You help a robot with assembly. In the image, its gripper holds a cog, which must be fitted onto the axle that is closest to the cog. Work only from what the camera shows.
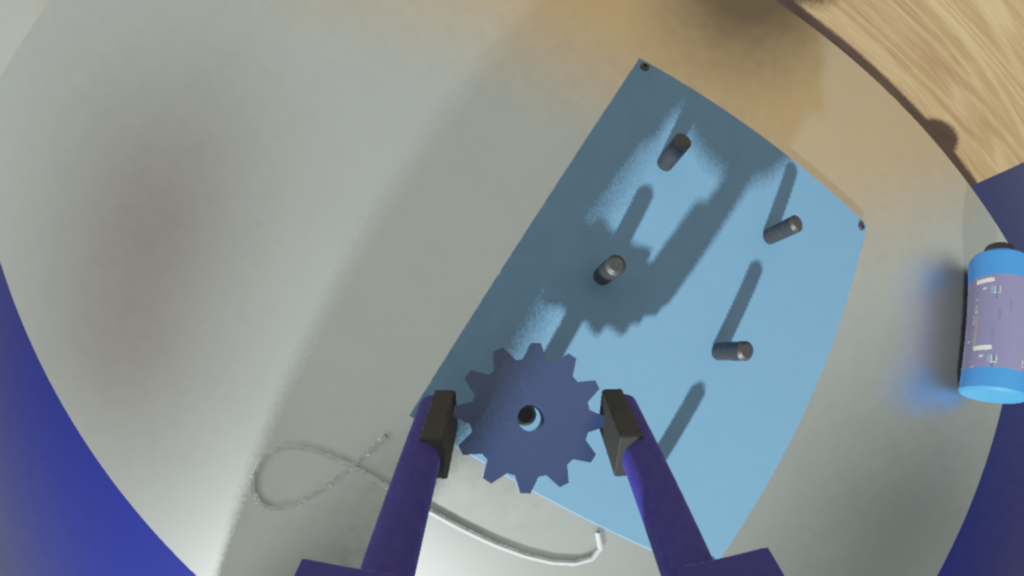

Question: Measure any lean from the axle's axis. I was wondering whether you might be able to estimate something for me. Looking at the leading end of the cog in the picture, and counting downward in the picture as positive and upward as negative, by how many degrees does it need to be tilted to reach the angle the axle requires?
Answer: -10°
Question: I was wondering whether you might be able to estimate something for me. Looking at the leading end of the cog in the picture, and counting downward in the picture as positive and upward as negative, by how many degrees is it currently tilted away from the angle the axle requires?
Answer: +10°
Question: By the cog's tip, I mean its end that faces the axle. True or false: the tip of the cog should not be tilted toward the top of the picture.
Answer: False
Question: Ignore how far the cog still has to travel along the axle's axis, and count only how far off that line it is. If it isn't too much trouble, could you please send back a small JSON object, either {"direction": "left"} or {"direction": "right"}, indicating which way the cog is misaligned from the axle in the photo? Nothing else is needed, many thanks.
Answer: {"direction": "right"}
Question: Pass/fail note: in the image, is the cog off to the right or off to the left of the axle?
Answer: Off to the right
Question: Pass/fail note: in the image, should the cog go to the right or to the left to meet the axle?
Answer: To the left
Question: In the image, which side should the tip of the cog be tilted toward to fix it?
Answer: Right
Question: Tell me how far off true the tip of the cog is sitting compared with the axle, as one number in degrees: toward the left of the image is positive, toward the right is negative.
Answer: 5°
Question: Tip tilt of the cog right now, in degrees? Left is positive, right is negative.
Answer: +5°
